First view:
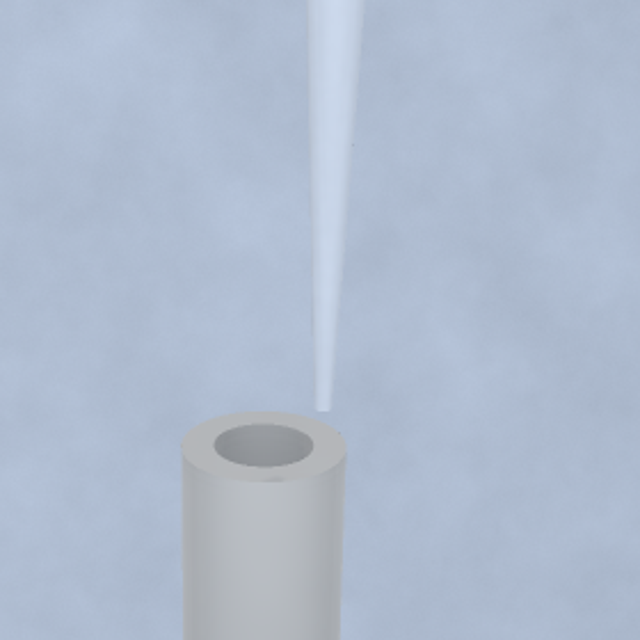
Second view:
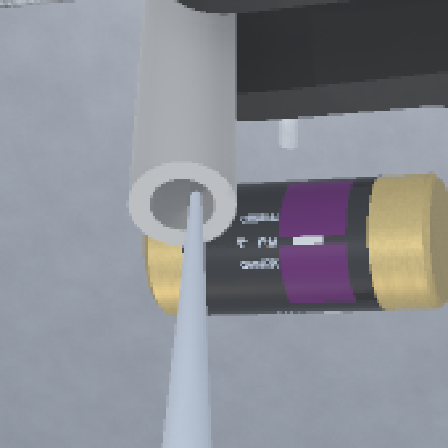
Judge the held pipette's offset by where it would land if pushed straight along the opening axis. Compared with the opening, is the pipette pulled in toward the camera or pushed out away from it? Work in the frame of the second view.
Pulled in

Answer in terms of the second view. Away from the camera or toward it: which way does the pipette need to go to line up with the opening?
away

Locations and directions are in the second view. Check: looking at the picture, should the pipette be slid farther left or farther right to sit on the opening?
Farther left

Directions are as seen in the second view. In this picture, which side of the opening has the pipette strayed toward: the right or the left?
It has strayed toward the right.
